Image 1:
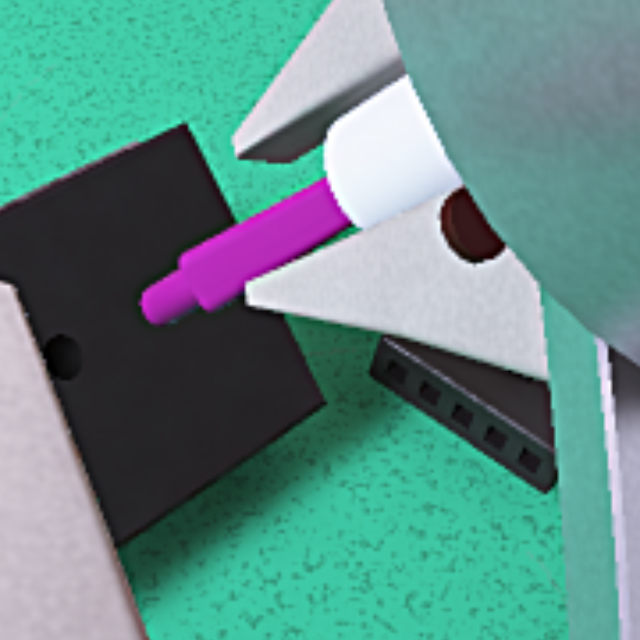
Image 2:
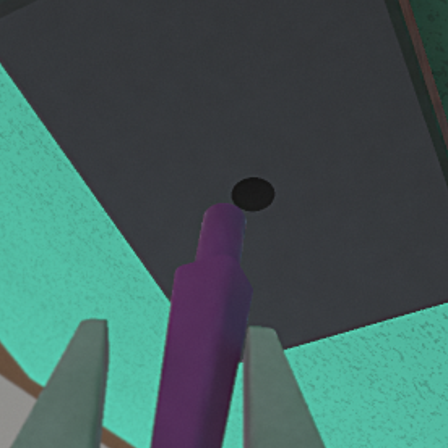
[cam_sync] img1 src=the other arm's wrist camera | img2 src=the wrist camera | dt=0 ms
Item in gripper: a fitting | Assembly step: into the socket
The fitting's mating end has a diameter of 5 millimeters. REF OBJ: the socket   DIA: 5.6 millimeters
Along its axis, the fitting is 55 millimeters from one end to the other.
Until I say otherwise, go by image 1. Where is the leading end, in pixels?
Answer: (158, 306)
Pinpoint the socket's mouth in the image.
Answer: (63, 357)
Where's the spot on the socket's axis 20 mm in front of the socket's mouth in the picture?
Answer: (155, 324)
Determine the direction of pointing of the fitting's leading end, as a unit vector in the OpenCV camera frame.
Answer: [-0.43, 0.30, 0.85]
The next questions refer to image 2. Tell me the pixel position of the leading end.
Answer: (225, 219)
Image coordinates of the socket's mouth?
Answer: (253, 194)
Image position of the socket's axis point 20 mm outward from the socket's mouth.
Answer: (256, 304)
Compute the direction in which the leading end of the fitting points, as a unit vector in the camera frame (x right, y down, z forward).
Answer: [0.14, -0.74, 0.65]
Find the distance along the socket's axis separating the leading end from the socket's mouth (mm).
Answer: 12.2 mm
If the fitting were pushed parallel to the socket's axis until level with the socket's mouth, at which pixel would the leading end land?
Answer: (225, 155)
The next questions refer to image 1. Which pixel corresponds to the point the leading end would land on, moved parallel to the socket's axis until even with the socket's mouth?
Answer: (103, 327)
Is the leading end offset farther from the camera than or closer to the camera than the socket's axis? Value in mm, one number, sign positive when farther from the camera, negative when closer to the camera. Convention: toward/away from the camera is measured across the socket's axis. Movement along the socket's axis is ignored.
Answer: 6.9
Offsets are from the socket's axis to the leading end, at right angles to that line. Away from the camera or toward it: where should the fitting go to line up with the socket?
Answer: Toward it
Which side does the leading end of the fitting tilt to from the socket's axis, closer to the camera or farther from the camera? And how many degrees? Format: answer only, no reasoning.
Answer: Closer, 2°
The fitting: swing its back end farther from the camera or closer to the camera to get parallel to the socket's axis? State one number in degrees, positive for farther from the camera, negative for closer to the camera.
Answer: -2
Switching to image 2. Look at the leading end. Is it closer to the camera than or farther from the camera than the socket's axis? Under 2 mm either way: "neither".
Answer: Closer
